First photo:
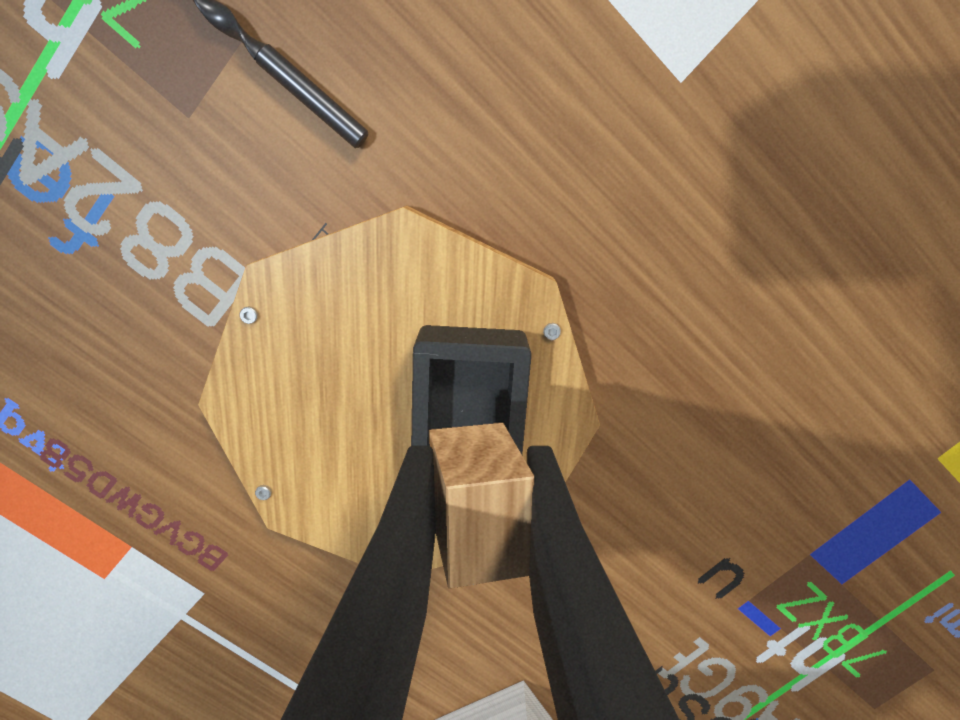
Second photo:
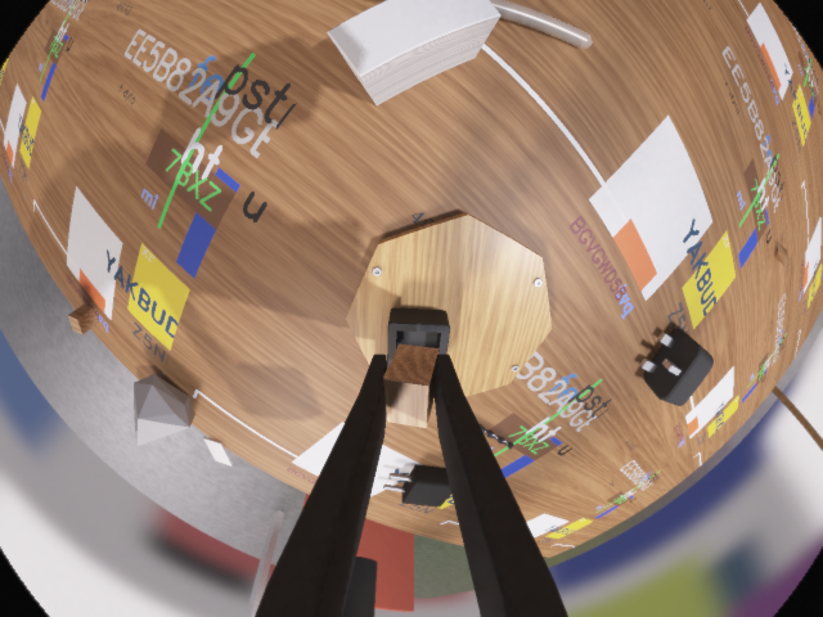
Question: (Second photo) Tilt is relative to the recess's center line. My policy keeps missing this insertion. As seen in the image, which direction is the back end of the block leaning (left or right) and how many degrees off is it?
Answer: Left, 12 degrees
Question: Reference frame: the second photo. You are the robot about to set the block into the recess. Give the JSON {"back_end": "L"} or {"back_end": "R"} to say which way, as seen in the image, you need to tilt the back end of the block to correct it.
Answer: {"back_end": "R"}
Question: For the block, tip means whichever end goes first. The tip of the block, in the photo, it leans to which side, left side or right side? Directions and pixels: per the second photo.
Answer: right
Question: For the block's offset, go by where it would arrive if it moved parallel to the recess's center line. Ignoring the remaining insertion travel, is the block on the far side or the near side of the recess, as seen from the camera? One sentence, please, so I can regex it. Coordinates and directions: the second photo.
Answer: It is on the near side.
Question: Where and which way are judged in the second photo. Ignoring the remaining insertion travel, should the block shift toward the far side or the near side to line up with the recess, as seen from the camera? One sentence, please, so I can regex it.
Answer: It should shift toward the far side.
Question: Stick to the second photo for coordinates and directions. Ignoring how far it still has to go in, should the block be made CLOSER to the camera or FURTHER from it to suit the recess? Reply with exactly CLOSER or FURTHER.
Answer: FURTHER
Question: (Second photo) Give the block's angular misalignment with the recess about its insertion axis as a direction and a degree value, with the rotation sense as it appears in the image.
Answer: anticlockwise 3 deg
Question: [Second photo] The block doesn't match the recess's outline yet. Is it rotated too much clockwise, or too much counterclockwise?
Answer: It's rotated too much counterclockwise.
